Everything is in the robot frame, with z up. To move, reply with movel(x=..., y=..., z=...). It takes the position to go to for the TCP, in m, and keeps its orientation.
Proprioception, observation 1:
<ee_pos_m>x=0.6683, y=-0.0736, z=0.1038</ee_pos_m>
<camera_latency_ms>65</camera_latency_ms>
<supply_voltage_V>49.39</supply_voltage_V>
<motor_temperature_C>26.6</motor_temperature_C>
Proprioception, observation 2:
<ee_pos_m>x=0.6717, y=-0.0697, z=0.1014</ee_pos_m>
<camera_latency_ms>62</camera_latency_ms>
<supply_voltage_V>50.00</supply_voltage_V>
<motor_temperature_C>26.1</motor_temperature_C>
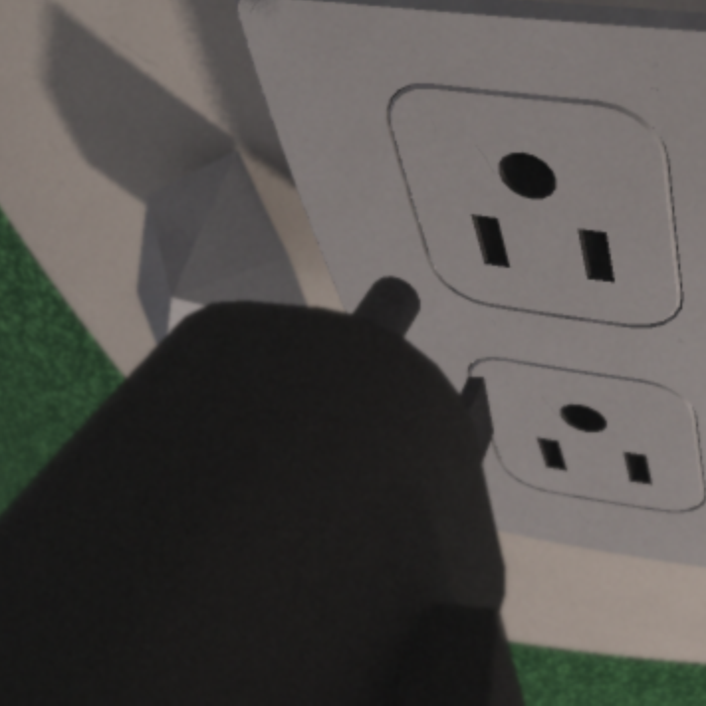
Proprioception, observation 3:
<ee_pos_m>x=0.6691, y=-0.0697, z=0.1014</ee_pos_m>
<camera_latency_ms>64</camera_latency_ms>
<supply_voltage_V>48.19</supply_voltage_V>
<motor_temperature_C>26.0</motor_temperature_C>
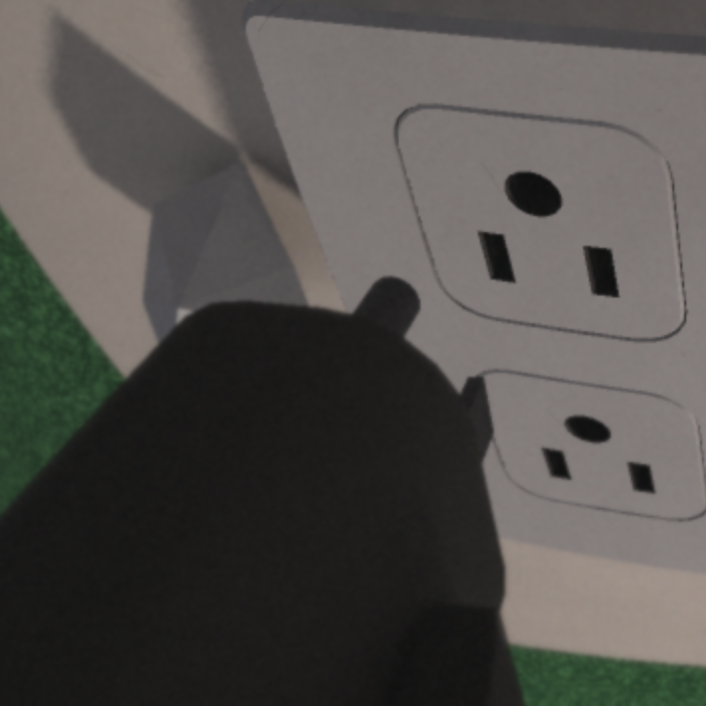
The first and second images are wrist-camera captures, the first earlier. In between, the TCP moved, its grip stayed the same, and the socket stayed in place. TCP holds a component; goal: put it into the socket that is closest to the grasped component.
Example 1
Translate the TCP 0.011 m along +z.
movel(x=0.6691, y=-0.0697, z=0.1124)
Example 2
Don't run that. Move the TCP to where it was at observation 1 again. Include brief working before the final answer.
Now at x=0.6691, y=-0.0697, z=0.1014
Move by x=-0.0008, y=-0.0039, z=0.0024
x: 0.6691 - 0.0008 = 0.6683
y: -0.0697 - 0.0039 = -0.0736
z: 0.1014 + 0.0024 = 0.1038
Answer: movel(x=0.6683, y=-0.0736, z=0.1038)
